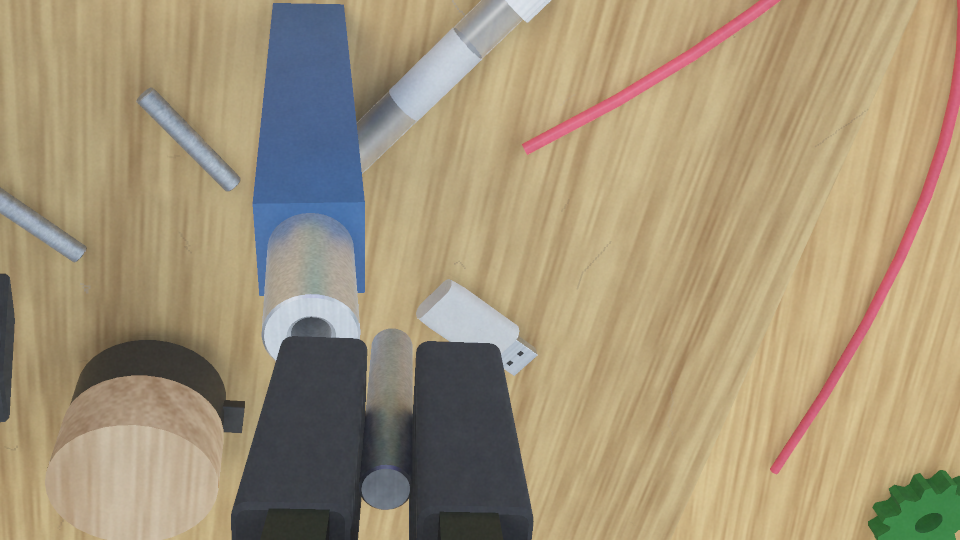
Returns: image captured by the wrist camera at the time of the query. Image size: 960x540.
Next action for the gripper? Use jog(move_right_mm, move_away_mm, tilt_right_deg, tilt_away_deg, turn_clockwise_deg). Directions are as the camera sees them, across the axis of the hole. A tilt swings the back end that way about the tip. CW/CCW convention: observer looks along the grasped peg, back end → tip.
jog(-12.0, 3.2, 5, 11, 0)
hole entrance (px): (311, 336)
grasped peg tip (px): (392, 345)
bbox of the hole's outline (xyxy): [291, 319, 331, 351]
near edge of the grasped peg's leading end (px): (391, 327)
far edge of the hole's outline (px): (312, 351)
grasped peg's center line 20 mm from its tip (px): (389, 415)
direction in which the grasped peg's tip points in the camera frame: [-0.07, -0.37, 0.93]
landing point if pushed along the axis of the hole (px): (388, 313)
